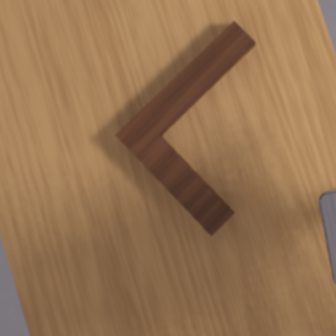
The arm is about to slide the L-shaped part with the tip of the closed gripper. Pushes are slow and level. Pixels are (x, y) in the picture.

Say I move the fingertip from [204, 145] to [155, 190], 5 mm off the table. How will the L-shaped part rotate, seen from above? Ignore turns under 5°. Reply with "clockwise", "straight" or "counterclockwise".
clockwise
